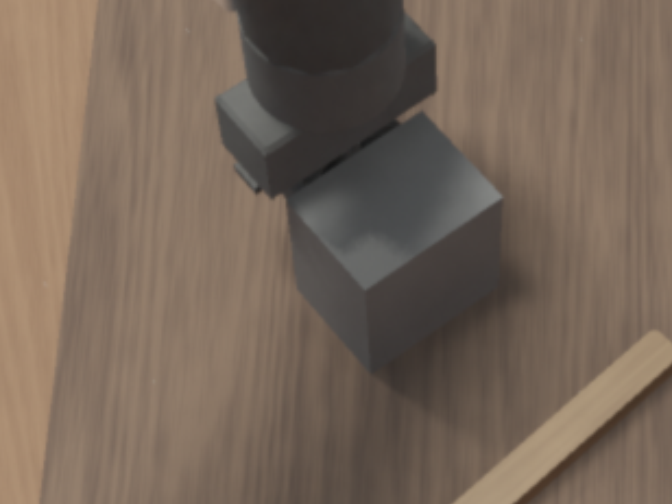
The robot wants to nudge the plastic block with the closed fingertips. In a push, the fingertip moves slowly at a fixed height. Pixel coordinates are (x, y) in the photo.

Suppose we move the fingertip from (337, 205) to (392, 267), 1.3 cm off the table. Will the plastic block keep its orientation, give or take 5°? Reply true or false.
true
